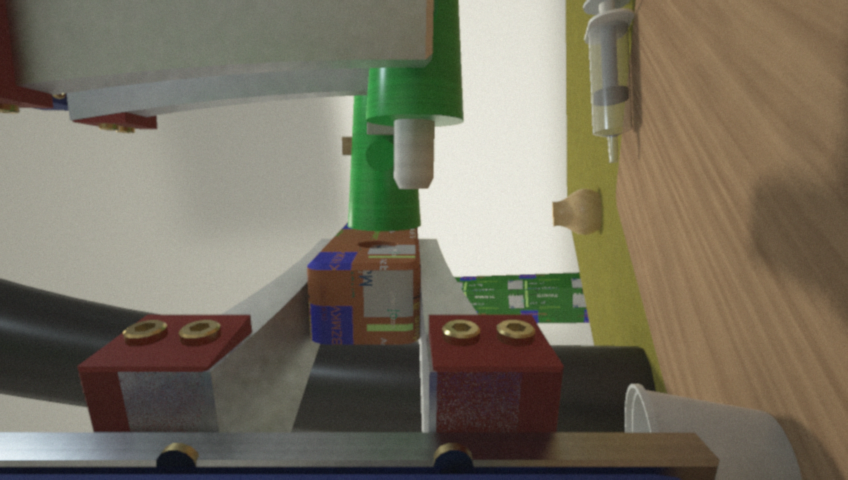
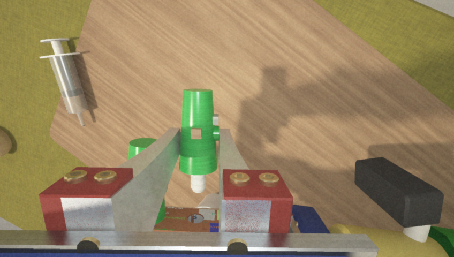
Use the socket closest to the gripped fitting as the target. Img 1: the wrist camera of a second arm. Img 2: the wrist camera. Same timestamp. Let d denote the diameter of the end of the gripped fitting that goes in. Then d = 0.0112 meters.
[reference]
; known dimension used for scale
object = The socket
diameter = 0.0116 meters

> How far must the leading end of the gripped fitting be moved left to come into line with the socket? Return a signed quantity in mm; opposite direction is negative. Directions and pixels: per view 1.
11
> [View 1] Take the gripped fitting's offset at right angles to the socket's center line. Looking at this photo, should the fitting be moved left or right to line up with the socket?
It should be moved left.
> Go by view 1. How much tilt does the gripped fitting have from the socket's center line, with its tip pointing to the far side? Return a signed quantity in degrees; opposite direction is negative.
-3
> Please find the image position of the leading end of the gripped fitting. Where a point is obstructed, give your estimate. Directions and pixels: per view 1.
(413,188)
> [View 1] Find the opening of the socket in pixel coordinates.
(377,244)
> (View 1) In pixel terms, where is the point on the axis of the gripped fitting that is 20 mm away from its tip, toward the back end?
(414,115)
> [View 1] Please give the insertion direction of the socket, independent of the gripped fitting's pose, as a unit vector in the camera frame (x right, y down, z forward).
[0.00, 0.98, 0.22]
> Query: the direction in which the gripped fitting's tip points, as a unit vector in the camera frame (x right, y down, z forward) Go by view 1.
[-0.01, 0.99, 0.16]
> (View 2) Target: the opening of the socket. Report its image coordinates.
(195,217)
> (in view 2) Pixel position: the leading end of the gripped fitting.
(198,190)
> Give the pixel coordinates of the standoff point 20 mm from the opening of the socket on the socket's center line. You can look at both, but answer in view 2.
(197,192)
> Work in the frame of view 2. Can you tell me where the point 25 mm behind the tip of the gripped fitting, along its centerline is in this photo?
(198,158)
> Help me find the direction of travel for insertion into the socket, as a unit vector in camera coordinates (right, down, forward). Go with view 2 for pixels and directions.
[-0.08, 0.95, 0.30]
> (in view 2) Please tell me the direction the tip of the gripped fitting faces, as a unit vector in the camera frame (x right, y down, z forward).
[-0.02, 0.96, 0.29]
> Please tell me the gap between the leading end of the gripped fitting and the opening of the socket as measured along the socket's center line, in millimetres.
16 mm
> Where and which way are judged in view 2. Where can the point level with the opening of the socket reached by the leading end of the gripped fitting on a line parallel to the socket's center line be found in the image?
(197,208)
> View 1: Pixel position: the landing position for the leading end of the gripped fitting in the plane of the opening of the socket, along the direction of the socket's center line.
(413,244)
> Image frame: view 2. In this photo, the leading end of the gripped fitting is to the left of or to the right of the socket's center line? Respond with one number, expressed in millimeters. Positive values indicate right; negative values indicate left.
1
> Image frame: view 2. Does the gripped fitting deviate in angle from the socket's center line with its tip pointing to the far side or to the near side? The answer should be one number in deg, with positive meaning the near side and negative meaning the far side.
1
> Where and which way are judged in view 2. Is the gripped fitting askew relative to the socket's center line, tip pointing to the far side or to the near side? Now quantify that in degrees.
near side, 1 degree
